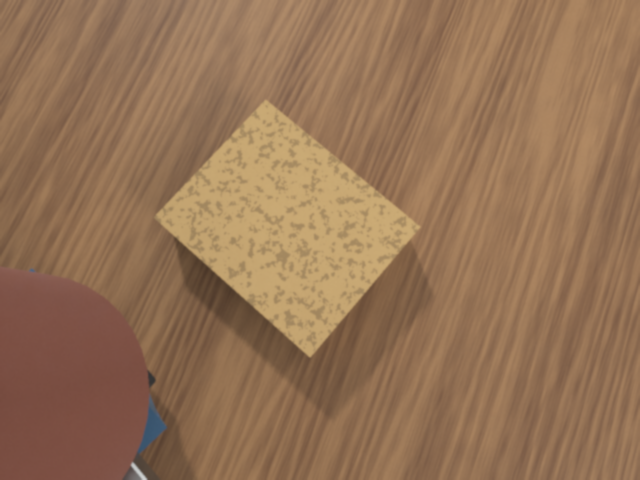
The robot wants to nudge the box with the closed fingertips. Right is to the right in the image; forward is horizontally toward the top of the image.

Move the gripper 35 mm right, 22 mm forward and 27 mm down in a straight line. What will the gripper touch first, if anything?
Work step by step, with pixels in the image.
Path of the gripper's tip: (130, 371) to (238, 313)
Height above the table: 14 mm to -13 mm
After 25 mm, a finger hits the table at (181, 345).
Answer: The table
